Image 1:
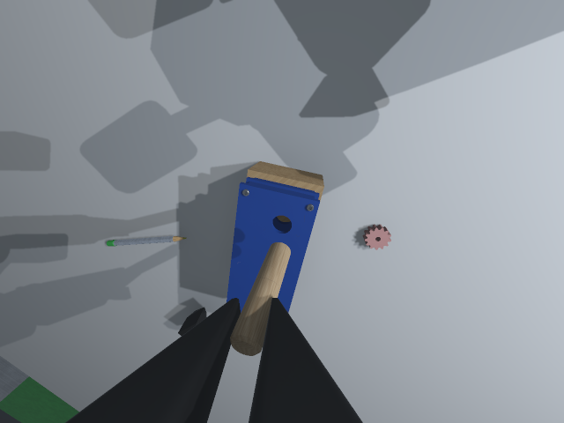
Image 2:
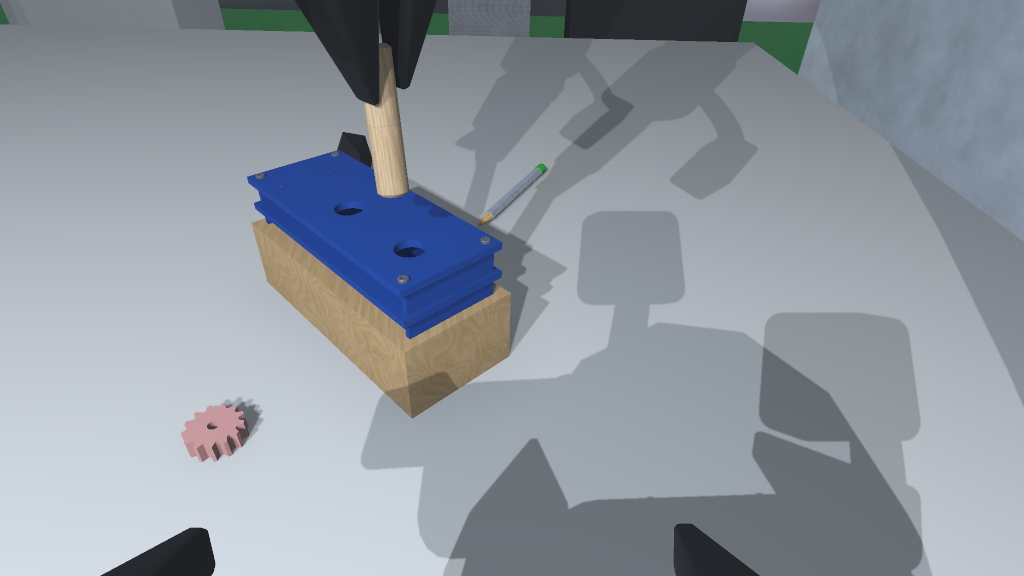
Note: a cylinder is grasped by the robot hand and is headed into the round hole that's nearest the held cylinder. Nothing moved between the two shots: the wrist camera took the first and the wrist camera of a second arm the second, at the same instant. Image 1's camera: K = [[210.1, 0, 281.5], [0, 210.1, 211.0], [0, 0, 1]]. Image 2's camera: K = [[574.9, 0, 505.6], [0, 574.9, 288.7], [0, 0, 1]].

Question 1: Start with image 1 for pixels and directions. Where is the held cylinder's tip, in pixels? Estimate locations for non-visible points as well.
(280, 249)
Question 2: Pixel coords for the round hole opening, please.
(281, 224)
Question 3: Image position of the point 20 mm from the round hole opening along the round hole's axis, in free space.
(277, 238)
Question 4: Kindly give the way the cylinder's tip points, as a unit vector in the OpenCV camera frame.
[0.24, -0.51, 0.83]
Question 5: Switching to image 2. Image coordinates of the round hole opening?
(410, 248)
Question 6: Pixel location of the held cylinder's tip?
(393, 194)
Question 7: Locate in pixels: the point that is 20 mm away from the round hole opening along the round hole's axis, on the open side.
(406, 209)
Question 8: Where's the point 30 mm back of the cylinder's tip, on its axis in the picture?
(383, 121)
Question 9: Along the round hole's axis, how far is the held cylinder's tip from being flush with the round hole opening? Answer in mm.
27.9 mm
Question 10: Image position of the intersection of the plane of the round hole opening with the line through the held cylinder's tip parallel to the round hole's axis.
(399, 249)
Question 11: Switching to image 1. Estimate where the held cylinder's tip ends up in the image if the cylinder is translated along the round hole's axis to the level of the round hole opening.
(286, 228)
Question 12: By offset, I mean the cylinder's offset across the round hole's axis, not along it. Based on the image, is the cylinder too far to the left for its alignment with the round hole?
No
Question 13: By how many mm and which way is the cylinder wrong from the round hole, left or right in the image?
4.1 mm right
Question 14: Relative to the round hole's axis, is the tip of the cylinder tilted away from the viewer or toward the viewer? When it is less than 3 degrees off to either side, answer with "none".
toward
